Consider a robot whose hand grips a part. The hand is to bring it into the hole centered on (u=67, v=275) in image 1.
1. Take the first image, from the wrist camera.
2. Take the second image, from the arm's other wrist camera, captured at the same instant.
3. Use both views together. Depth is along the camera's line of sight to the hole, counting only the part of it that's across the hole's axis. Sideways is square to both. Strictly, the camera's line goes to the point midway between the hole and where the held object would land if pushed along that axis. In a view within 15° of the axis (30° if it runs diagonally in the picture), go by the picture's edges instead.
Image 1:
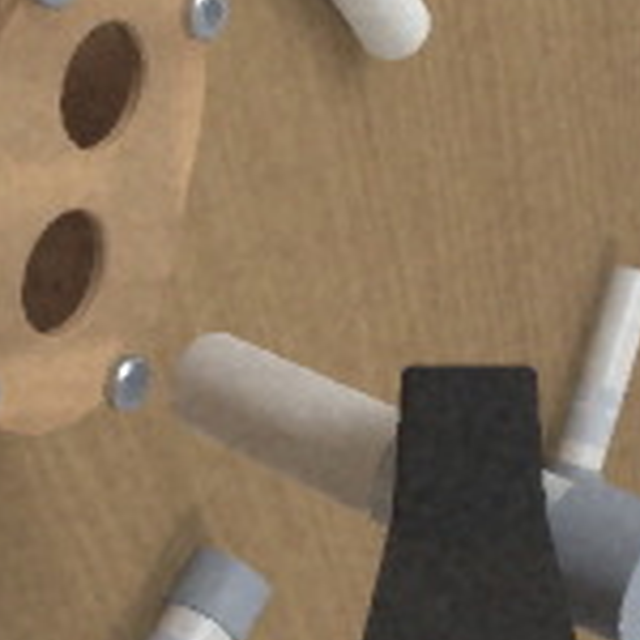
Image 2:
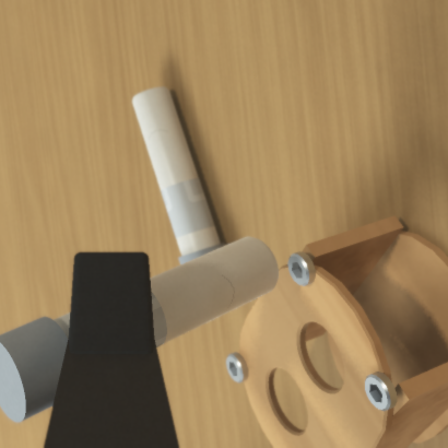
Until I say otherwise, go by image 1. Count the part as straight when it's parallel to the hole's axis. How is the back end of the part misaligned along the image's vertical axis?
Tilted down
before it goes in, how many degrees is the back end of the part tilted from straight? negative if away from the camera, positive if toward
+6°
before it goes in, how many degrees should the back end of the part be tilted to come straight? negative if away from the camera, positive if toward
-6°
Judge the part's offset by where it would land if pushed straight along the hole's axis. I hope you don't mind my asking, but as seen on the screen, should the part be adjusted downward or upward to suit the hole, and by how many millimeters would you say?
Upward, 5.6 mm
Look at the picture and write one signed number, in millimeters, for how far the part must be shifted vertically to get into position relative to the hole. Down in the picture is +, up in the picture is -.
-5.6 mm
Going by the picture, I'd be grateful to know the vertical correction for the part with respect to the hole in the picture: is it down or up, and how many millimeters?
Up, 5.6 mm
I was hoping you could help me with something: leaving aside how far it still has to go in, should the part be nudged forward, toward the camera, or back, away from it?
forward
